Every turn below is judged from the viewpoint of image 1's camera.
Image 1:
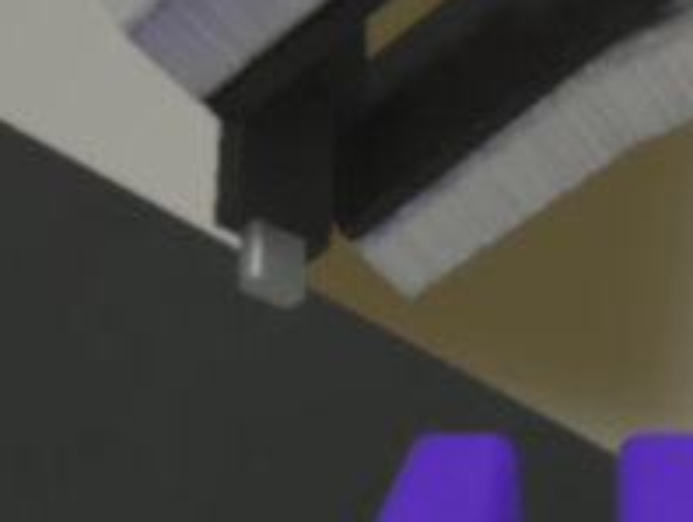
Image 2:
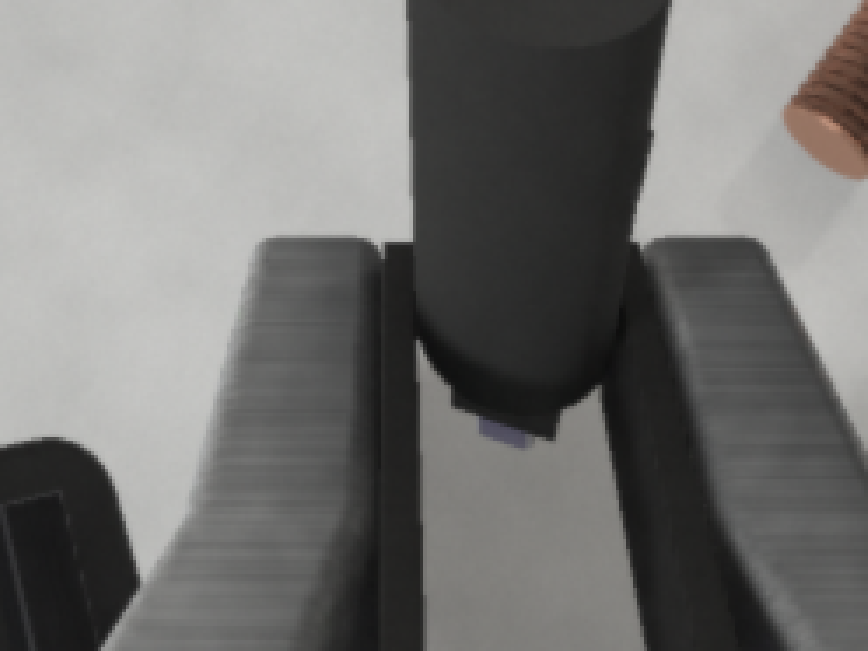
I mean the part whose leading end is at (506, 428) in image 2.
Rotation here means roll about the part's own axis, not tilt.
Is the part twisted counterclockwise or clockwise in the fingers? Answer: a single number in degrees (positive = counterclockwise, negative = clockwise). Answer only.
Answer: 19
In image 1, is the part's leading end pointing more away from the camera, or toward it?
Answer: toward
